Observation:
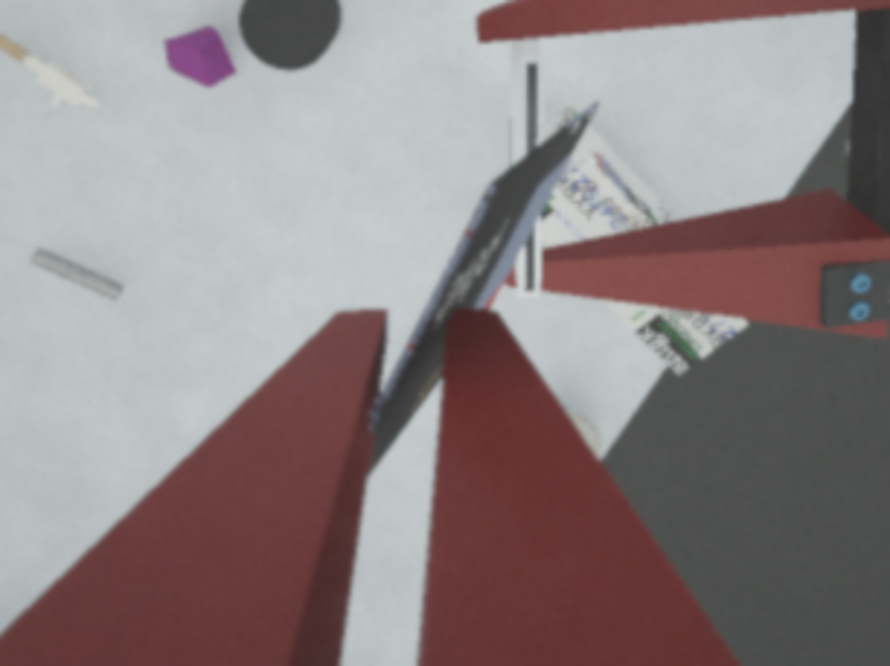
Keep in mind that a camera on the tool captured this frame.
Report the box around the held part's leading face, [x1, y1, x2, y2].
[481, 106, 597, 318]
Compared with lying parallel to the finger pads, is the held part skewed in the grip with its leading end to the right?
yes
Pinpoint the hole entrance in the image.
(531, 182)
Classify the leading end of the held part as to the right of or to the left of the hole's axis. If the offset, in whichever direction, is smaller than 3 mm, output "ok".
ok
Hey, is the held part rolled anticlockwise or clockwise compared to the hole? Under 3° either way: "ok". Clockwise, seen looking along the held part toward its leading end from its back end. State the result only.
clockwise
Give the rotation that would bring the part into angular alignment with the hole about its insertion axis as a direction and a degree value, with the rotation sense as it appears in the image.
anticlockwise 26 deg
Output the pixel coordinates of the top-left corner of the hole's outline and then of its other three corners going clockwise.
(526, 63), (538, 62), (534, 292), (524, 292)
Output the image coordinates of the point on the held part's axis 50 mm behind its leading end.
(472, 292)
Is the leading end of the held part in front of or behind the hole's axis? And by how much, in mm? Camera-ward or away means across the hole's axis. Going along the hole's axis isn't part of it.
behind, 1 mm
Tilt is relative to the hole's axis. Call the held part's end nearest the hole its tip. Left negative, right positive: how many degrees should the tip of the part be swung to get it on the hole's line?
-14°
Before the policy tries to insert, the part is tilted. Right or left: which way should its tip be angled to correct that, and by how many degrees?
Left, 14 degrees
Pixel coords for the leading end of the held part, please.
(537, 215)
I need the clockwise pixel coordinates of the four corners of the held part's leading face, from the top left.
(593, 106), (597, 108), (485, 318), (481, 316)
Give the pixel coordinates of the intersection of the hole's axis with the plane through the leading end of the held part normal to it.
(537, 213)
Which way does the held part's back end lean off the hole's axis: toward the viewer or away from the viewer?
toward
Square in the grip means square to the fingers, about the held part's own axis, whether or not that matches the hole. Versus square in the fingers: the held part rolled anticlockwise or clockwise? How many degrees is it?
clockwise, 27°
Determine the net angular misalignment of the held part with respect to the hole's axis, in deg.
21°
